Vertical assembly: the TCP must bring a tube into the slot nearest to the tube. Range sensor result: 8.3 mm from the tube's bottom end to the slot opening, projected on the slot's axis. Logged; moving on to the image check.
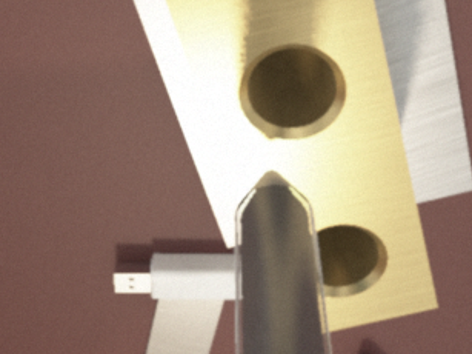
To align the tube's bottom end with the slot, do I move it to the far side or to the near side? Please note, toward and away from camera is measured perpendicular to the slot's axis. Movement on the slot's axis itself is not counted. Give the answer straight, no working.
Near side
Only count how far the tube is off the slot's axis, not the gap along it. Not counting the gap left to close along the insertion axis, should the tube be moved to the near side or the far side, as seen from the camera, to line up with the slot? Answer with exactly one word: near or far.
near
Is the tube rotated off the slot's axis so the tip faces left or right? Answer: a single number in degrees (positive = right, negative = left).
0
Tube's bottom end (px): (271,177)
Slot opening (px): (292,93)
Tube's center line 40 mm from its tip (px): (280,310)
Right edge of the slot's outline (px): (337,89)
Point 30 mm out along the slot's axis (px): (302,177)
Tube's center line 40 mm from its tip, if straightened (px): (280,310)
